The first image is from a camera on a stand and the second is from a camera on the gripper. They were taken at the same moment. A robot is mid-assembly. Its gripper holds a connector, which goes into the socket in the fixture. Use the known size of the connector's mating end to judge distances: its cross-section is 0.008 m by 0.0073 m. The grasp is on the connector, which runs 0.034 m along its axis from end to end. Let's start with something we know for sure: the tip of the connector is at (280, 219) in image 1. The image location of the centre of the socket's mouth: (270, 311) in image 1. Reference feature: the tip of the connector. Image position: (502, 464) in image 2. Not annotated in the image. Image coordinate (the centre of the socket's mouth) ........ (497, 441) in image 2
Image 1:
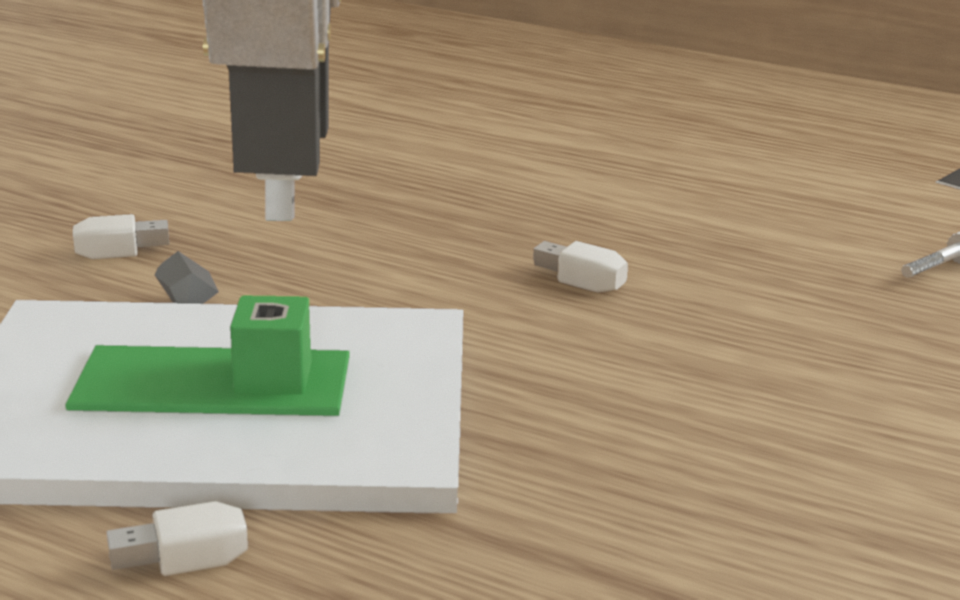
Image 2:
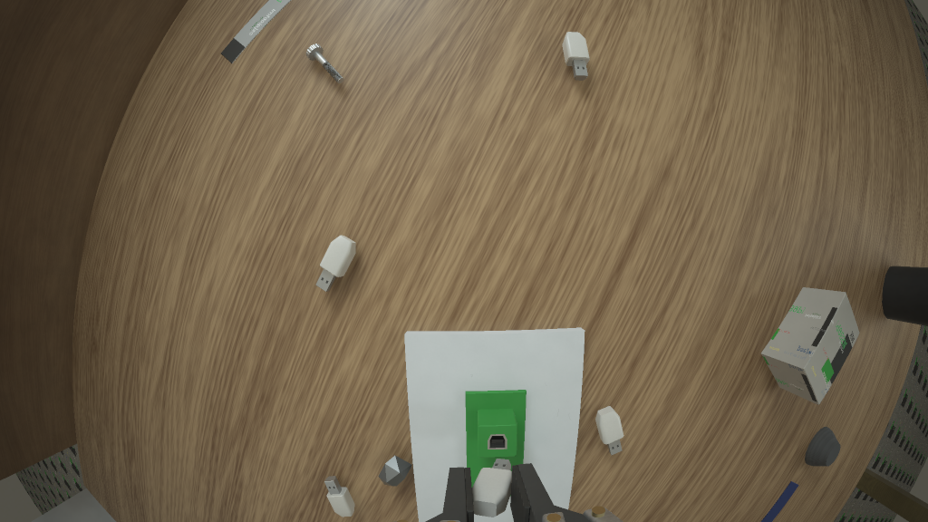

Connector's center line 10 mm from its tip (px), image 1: (280, 184)
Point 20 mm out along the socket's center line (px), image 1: (267, 249)
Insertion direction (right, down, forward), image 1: [-0.02, 0.89, 0.45]
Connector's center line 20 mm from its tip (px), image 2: (492, 489)
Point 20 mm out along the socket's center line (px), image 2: (499, 461)
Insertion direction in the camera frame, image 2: [0.03, -0.02, 1.00]
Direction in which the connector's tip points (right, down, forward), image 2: [0.30, -0.02, 0.95]
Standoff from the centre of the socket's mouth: 30.1 mm
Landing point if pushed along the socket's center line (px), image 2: (499, 435)
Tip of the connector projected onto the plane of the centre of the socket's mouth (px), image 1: (284, 313)
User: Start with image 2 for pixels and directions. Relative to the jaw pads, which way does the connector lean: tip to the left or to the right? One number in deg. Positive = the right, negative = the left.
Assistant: +19
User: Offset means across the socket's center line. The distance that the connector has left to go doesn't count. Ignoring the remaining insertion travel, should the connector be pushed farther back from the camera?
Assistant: Yes.
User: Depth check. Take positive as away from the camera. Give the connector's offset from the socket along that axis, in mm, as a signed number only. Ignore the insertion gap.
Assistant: -4.2
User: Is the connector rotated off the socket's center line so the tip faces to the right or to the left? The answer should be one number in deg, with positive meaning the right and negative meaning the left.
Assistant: +15
